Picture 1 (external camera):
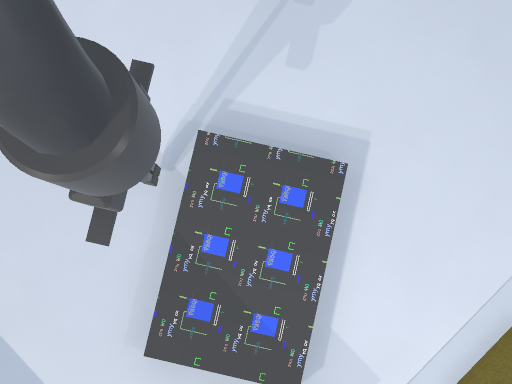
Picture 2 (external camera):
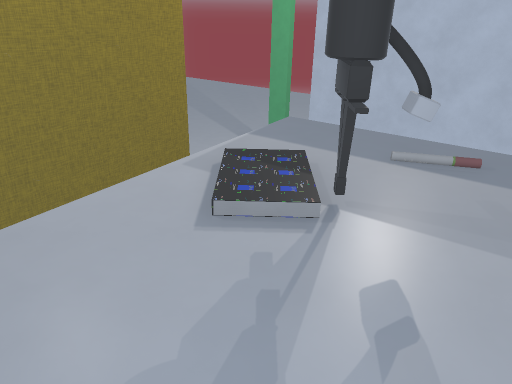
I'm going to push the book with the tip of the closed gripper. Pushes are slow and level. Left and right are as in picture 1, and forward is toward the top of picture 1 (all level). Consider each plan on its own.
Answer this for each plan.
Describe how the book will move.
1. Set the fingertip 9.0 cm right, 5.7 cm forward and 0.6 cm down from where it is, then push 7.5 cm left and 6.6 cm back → It slides, and turns counterclockwise by about 30° (seen from above).
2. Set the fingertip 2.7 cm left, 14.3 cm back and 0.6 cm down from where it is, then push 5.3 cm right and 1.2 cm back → It slides, and turns counterclockwise by about 15° (seen from above).
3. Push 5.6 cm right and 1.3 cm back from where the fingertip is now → It slides, and turns clockwise by about 10° (seen from above).
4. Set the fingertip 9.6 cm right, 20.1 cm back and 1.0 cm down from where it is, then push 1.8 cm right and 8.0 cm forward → It slides, and turns counterclockwise by about 15° (seen from above).
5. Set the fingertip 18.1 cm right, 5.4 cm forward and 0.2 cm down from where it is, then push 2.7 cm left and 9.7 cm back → It slides, and turns clockwise by about 15° (seen from above).
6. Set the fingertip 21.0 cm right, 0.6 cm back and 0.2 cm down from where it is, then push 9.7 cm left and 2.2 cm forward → It slides, and turns counterclockwise by about 25° (seen from above).
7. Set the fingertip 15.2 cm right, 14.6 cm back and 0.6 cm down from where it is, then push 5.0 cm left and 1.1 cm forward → It slides, and turns clockwise by about 15° (seen from above).
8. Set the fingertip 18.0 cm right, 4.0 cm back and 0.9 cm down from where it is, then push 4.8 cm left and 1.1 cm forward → It slides, and turns counterclockwise by about 10° (seen from above).
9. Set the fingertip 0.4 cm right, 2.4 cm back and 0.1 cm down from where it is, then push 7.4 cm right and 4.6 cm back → It slides along with almost no turn.
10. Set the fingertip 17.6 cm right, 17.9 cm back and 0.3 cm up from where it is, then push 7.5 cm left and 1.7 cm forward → It slides, and turns clockwise by about 15° (seen from above).
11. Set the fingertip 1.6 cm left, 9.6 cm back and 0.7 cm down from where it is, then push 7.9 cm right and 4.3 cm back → It slides, and turns counterclockwise by about 30° (seen from above).
